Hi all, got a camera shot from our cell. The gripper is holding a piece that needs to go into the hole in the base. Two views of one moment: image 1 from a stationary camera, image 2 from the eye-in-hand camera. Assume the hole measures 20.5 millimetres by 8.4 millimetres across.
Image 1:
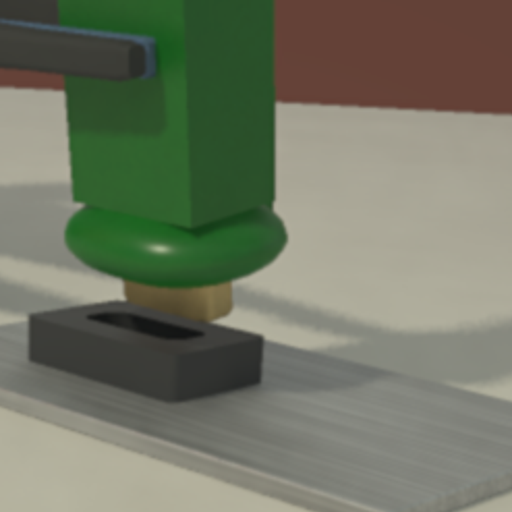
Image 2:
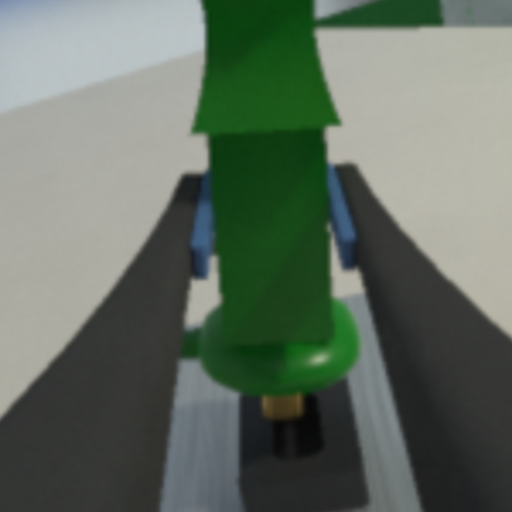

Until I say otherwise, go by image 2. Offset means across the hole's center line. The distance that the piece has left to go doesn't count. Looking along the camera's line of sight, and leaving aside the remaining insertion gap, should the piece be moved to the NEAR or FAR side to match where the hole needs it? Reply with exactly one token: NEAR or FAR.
NEAR
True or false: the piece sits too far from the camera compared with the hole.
True
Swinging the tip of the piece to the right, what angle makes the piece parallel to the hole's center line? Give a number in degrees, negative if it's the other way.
7.7
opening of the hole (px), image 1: (144, 325)
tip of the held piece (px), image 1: (177, 306)
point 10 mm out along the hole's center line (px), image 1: (146, 257)
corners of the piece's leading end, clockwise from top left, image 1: (121, 300), (150, 290), (234, 313), (206, 323)
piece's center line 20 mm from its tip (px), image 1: (171, 169)
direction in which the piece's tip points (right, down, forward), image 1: [0.04, 0.87, 0.50]
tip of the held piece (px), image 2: (282, 393)
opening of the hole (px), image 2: (296, 424)
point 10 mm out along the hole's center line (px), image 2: (285, 373)
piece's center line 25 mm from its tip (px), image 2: (273, 259)
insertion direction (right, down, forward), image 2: [0.19, 0.92, 0.35]
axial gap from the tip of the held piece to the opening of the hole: 3.5 mm
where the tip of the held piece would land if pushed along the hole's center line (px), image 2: (285, 410)
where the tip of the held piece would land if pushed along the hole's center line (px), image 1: (176, 330)
